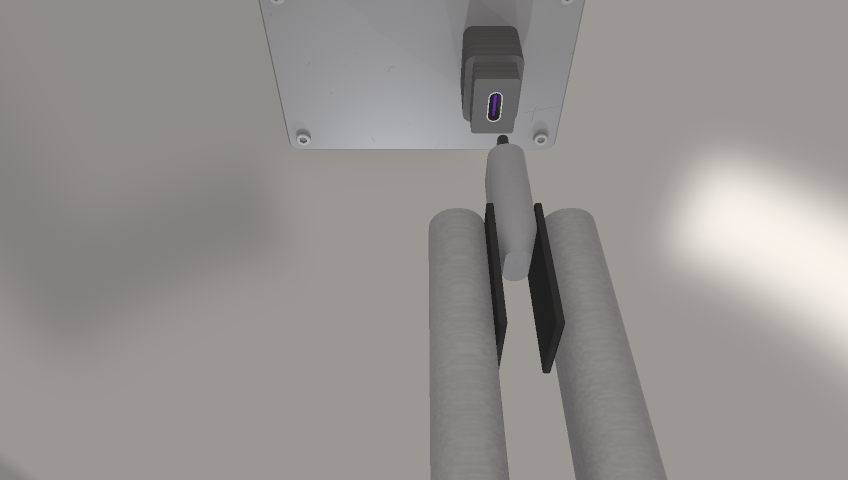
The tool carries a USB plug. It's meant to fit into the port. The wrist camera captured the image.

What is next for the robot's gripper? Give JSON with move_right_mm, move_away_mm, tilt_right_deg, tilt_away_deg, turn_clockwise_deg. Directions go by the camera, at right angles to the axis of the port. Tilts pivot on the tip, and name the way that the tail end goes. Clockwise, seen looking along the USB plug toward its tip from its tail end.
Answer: {"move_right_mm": -0.2, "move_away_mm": 7.9, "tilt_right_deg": 0, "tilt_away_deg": 0, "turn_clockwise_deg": 0}
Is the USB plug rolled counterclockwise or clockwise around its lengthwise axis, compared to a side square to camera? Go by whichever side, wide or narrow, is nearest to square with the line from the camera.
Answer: clockwise
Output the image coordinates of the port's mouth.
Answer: [494, 107]
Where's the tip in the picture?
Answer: [501, 148]
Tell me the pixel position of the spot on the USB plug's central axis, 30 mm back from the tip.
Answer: [514, 245]
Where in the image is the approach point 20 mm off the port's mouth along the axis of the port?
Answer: [501, 154]
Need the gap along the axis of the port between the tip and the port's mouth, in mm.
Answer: 27.1 mm
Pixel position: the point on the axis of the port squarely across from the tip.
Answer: [503, 173]
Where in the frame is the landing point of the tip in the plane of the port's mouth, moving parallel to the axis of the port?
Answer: [492, 82]
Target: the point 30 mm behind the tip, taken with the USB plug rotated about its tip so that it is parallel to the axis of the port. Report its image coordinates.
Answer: [514, 245]
